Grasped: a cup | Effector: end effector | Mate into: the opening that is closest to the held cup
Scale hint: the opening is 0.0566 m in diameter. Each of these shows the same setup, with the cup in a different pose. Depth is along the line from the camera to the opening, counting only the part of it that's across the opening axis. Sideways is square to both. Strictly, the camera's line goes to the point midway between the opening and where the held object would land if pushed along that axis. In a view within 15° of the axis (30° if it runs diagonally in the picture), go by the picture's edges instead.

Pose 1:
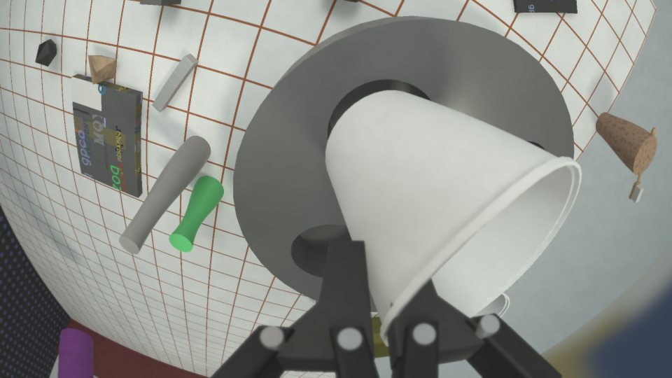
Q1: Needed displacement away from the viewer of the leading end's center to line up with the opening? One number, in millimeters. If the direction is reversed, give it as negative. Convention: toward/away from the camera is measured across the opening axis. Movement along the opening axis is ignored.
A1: +1.3

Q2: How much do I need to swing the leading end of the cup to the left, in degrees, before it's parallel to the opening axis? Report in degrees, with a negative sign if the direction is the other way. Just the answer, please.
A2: -19
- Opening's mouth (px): (385, 135)
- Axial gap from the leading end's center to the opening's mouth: 12.2 mm

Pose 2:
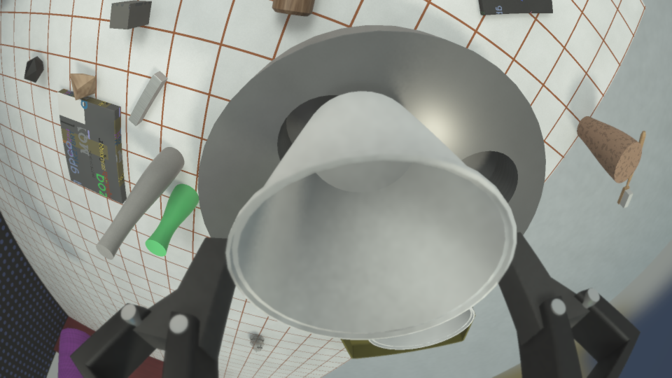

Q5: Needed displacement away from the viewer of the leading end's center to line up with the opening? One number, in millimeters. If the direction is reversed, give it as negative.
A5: +4.5

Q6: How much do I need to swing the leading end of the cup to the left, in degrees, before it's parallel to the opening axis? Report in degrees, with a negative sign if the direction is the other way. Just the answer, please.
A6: +1
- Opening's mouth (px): (333, 149)
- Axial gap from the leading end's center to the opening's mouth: 7.5 mm

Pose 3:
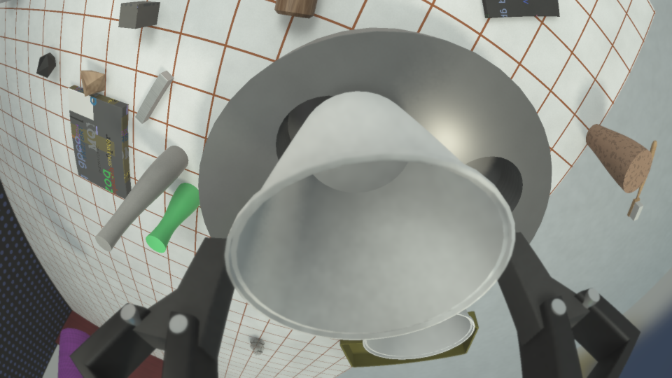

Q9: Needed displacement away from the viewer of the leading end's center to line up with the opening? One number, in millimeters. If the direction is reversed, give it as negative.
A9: +5.9

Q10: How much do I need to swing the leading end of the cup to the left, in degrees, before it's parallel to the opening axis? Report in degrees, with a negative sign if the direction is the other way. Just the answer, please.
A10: -3
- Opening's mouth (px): (332, 151)
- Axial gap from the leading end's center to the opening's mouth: 5.6 mm

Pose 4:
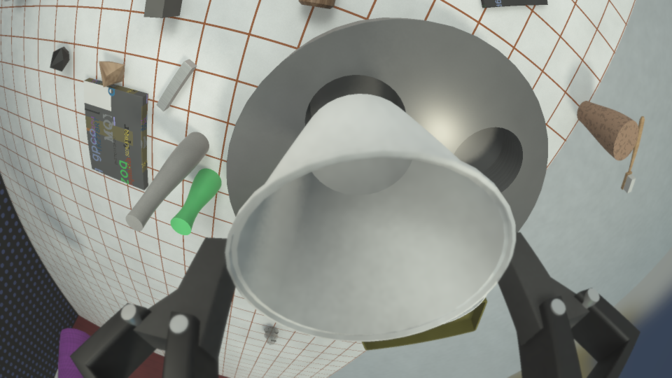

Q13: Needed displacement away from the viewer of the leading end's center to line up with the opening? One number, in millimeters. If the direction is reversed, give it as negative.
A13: -1.0

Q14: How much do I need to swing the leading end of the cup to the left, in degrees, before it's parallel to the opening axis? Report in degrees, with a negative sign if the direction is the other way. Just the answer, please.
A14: 0
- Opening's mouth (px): (356, 125)
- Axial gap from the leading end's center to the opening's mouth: 27.1 mm
